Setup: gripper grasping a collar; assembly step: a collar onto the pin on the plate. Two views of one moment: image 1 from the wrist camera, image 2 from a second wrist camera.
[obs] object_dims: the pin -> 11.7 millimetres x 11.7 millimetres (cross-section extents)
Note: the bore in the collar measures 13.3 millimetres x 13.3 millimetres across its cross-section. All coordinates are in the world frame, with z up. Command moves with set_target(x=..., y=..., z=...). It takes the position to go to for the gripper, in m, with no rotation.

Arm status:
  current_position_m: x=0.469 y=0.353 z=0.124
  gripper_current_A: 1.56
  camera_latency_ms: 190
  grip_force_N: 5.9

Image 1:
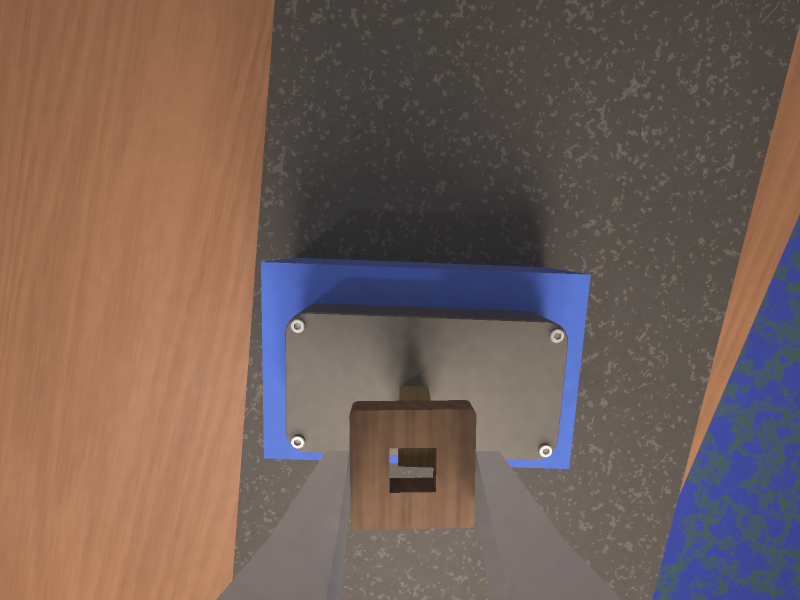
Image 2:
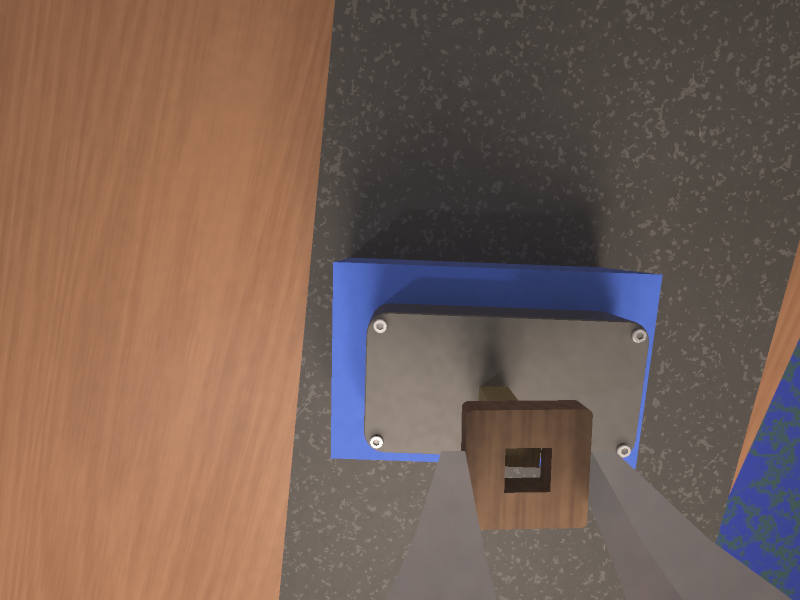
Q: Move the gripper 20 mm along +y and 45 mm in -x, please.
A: set_target(x=0.424, y=0.373, z=0.124)
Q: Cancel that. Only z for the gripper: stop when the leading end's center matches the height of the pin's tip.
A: set_target(x=0.469, y=0.353, z=0.120)
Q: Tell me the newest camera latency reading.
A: 190 ms
